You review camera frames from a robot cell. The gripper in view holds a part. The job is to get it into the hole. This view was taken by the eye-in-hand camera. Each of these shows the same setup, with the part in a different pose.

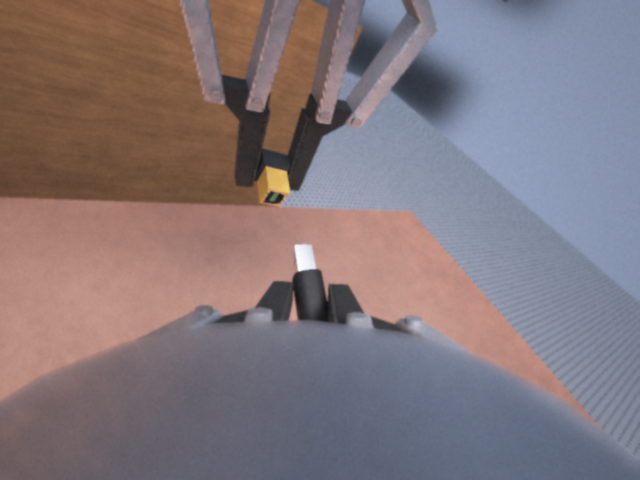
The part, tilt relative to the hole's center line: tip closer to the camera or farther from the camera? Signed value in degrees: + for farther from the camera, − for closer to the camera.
-5

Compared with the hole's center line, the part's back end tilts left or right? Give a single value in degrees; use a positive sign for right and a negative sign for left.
0

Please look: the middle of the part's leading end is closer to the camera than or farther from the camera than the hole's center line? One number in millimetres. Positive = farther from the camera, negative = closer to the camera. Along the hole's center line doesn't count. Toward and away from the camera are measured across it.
+1

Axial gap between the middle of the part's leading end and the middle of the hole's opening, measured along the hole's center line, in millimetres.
27 mm

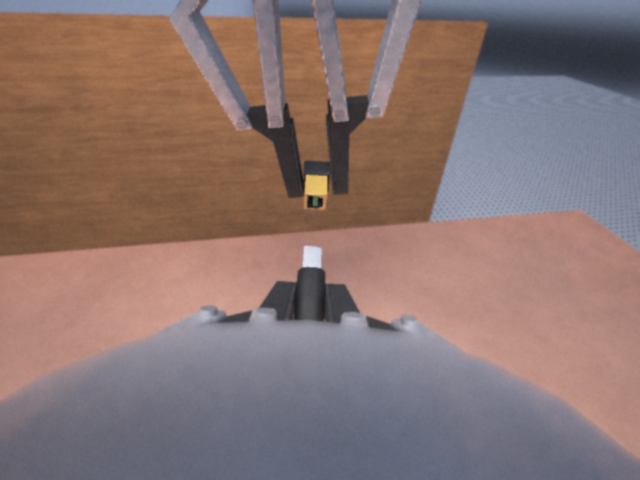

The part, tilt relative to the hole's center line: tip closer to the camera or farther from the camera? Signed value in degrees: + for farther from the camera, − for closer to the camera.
0

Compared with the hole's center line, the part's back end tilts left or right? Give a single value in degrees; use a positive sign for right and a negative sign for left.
0

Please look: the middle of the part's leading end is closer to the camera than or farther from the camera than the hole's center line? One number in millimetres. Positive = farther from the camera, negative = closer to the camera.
0

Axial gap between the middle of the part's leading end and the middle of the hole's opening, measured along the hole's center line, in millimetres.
30 mm

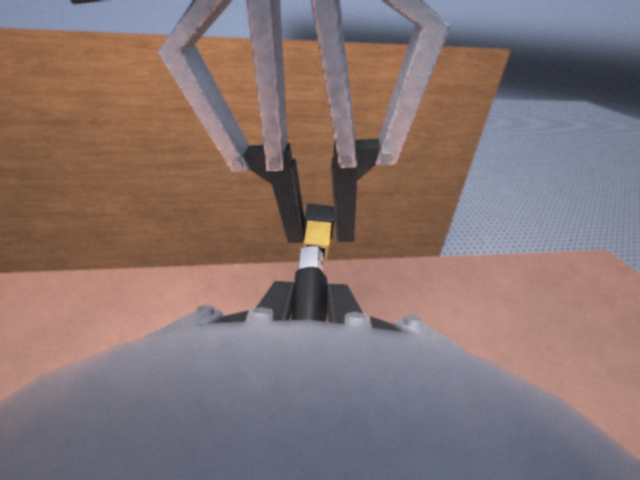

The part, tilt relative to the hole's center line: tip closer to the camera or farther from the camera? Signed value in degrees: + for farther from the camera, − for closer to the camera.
-2

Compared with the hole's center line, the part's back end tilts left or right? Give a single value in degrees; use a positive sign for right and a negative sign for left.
+4

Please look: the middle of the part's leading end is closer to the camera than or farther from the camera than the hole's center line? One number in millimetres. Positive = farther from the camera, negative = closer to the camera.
-1

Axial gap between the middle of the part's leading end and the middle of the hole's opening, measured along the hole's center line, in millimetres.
0 mm

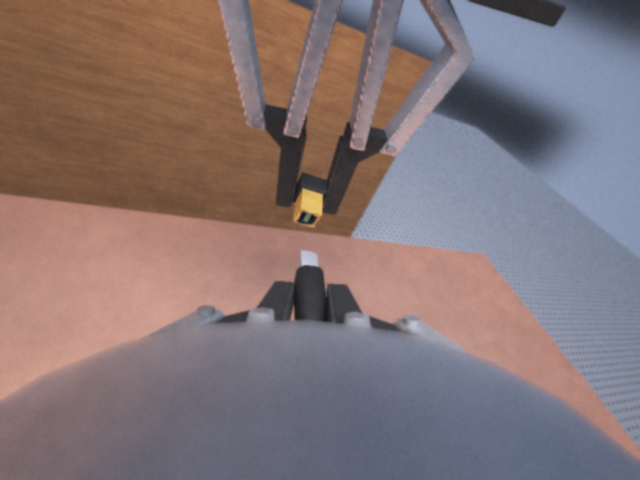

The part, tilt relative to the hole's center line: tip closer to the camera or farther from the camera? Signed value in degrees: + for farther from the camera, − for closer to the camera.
+17

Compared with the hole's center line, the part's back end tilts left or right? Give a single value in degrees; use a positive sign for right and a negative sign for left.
+4

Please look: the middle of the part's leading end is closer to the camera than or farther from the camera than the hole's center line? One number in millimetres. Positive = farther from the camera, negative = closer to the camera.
+3

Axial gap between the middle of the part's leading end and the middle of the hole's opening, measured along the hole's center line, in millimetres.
20 mm

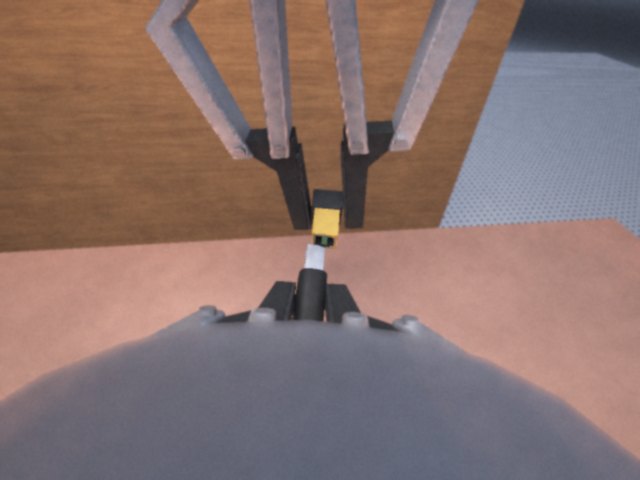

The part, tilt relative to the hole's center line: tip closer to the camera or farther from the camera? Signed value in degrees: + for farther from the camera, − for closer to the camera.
-3

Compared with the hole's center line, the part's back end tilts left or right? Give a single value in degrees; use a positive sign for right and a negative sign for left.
0

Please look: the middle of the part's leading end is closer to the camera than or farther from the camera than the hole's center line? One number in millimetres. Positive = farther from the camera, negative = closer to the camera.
+4

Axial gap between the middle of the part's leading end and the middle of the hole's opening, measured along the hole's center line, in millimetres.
2 mm

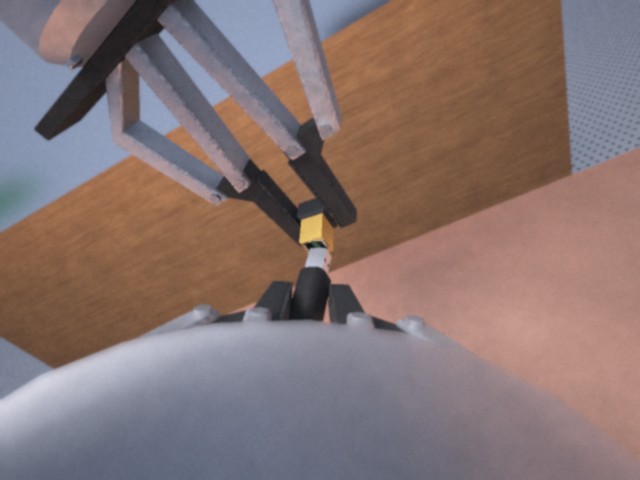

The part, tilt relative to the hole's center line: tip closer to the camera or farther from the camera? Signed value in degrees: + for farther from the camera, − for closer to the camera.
+2

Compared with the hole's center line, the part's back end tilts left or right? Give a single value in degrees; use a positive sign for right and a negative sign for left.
-9

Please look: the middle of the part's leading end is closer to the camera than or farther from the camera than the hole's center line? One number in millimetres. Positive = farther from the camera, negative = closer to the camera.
+3

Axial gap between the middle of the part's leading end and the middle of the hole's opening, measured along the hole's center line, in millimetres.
1 mm

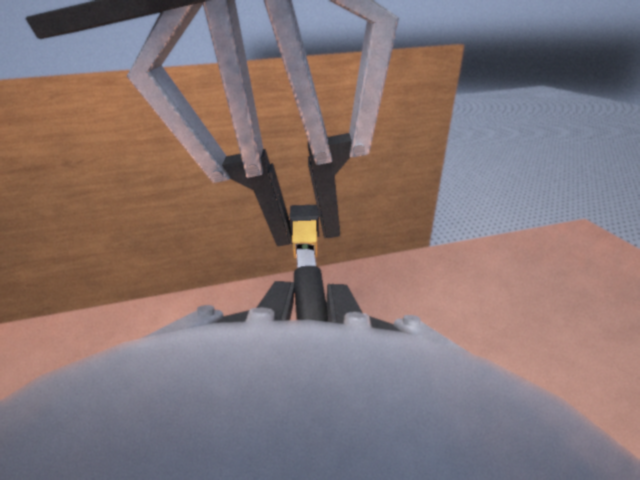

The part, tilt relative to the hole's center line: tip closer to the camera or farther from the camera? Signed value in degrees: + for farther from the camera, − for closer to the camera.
+5

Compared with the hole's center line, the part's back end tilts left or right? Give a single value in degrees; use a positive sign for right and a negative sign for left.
+4

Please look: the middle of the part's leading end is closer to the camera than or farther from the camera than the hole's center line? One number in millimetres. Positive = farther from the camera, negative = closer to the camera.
0

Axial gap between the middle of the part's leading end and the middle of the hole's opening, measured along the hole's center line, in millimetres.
3 mm

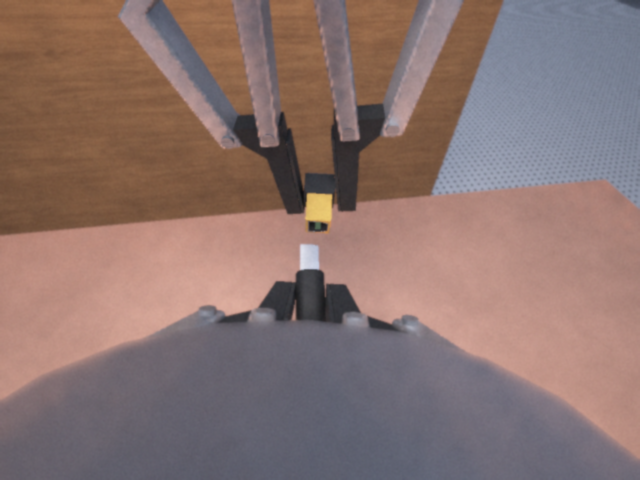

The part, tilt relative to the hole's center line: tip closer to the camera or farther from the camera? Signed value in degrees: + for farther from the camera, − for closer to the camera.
0

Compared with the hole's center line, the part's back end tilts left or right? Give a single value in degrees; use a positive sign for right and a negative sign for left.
+4

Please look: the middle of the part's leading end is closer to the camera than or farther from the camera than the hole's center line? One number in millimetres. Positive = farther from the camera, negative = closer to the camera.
+4

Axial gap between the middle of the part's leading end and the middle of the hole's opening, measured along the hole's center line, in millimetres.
8 mm
